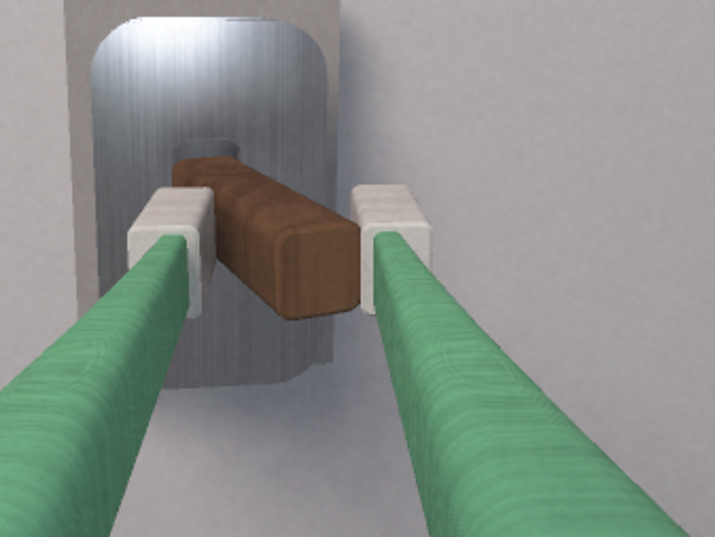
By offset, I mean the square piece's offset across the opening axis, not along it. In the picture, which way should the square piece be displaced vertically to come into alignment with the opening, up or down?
Down
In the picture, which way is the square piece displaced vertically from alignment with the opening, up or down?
Up
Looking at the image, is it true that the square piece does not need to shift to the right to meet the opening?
No
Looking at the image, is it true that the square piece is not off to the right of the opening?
Yes
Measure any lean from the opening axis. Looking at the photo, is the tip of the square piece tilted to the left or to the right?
To the left.
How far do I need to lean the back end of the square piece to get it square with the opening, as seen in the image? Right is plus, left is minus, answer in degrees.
-14°
